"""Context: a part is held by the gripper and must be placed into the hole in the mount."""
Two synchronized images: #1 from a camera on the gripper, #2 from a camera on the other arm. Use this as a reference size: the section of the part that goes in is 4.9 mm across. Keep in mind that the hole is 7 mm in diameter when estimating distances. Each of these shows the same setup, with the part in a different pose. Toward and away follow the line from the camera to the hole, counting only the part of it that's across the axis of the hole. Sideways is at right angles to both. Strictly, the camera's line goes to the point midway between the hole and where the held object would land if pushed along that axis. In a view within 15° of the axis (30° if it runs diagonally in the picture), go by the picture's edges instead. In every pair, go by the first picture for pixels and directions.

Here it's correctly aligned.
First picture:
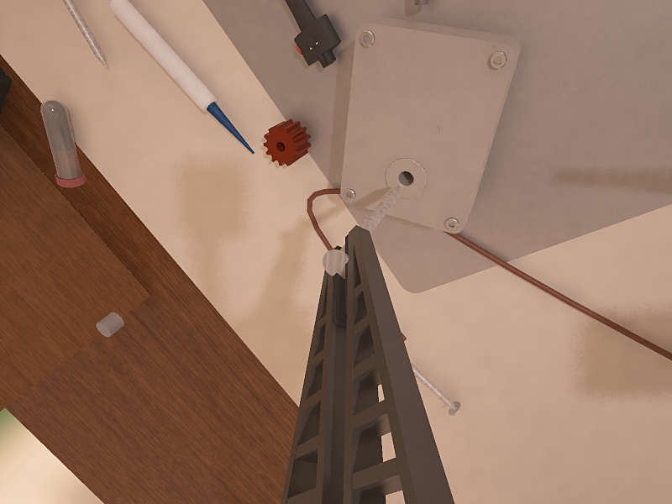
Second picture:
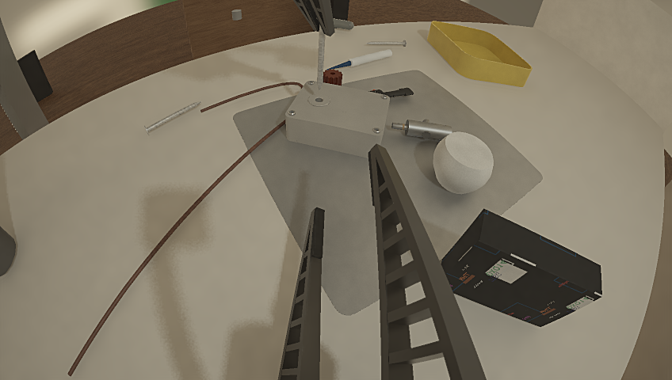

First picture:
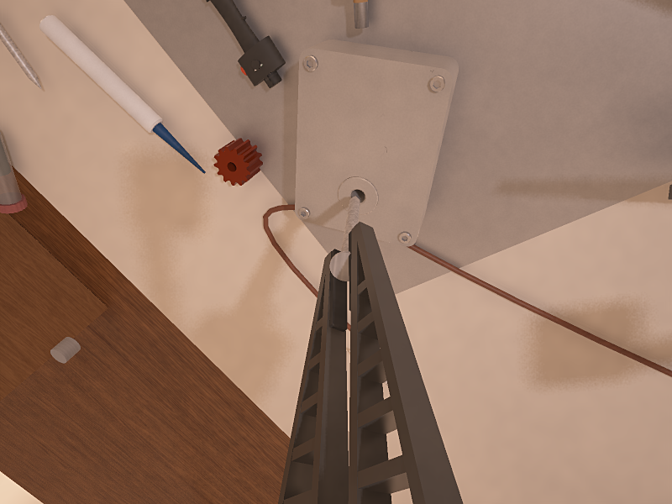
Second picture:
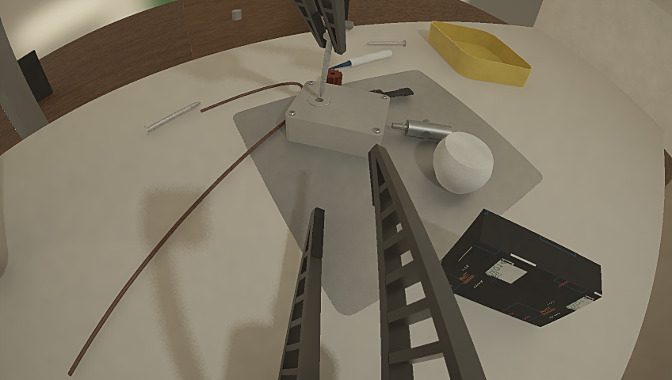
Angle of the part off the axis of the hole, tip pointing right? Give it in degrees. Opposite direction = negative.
-9

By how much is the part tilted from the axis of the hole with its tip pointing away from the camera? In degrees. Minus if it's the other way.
+12

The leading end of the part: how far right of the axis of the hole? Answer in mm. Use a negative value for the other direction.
-1

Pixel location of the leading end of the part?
(355, 196)

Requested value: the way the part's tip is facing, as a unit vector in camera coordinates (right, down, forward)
[0.09, -0.46, 0.88]

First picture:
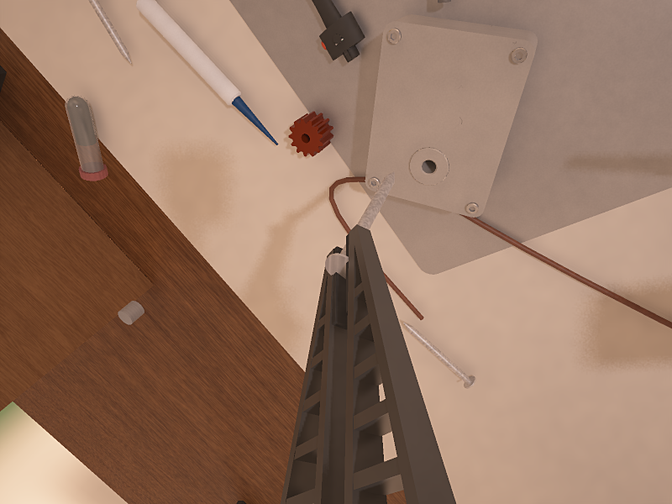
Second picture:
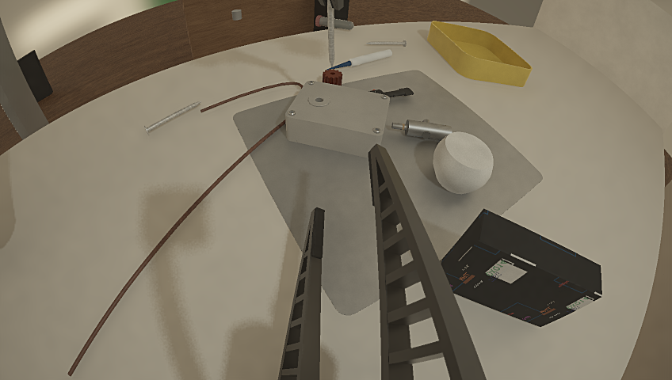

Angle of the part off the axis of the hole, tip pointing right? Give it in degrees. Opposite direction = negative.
-2

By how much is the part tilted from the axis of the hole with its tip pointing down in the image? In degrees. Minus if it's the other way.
-4

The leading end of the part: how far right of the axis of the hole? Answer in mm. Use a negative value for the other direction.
-9

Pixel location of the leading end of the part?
(393, 172)

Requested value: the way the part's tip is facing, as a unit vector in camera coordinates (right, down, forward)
[0.36, -0.60, 0.71]

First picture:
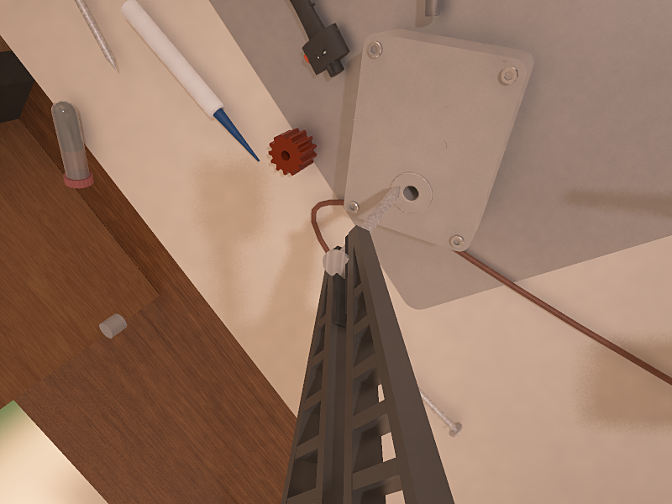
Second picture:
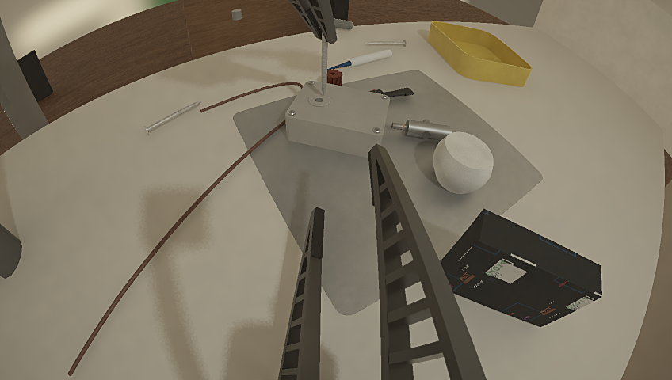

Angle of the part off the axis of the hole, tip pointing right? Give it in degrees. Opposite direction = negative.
-2

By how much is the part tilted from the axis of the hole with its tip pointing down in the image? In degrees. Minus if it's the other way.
-1

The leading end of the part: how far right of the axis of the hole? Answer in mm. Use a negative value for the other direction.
-5

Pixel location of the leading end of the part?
(399, 187)

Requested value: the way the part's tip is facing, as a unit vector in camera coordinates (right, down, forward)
[0.42, -0.50, 0.76]

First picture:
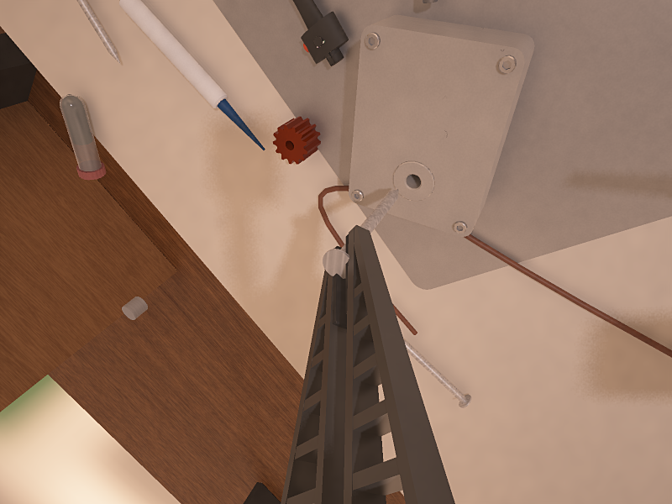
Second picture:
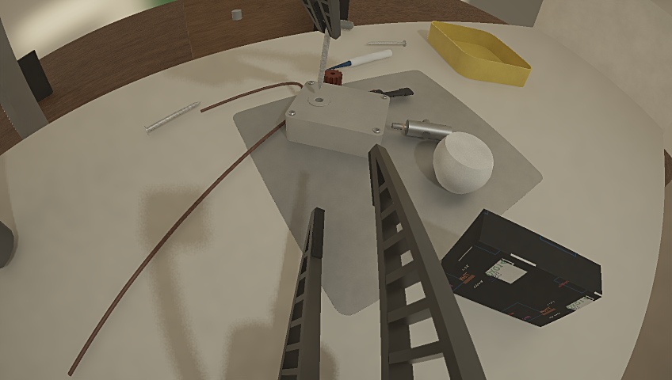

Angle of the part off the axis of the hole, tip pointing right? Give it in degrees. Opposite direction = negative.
0

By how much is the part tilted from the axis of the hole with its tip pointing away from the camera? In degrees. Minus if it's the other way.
+6

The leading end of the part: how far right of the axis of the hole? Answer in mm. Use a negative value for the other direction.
-3

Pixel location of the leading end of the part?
(397, 189)

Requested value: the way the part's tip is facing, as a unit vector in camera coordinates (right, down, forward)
[0.41, -0.48, 0.78]

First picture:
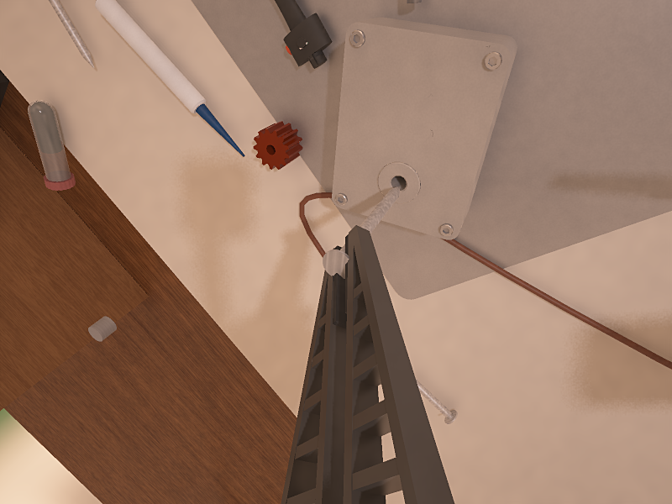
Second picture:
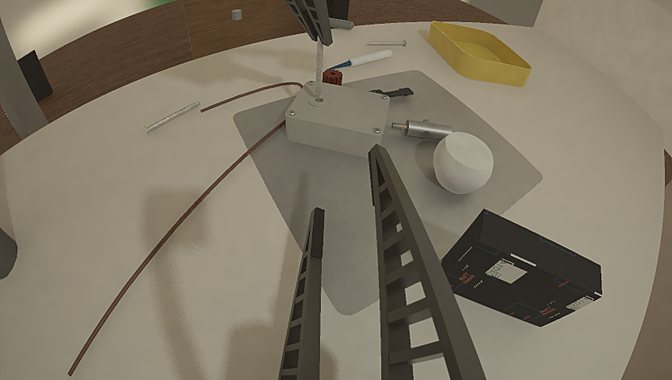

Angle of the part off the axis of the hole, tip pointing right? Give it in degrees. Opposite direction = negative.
0

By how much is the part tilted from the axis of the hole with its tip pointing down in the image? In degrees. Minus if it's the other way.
0

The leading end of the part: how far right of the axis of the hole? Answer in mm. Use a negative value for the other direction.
+1

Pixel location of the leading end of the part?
(399, 187)

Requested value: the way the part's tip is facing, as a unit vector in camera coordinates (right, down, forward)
[0.42, -0.50, 0.76]
